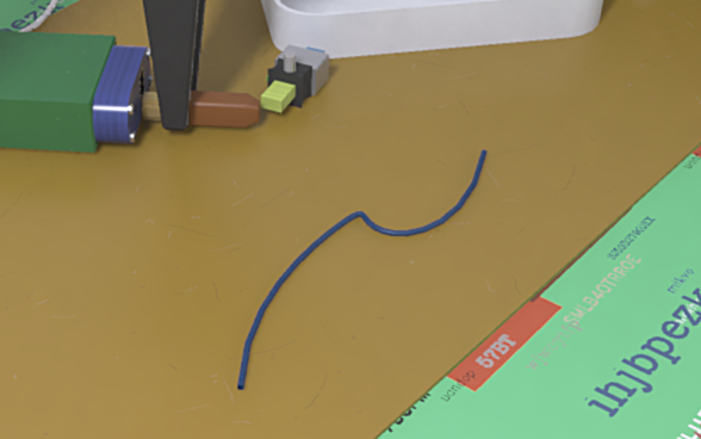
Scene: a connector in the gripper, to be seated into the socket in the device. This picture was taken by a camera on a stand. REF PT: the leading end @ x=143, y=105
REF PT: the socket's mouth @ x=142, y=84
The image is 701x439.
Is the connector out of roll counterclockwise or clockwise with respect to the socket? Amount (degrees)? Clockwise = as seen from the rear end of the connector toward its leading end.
1.1 degrees clockwise
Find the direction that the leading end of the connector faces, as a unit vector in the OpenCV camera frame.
[-0.99, -0.07, 0.16]
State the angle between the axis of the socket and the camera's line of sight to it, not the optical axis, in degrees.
79.5
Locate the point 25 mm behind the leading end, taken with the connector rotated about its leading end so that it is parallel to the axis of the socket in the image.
x=195, y=108
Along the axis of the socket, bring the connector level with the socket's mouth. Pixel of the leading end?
x=140, y=105
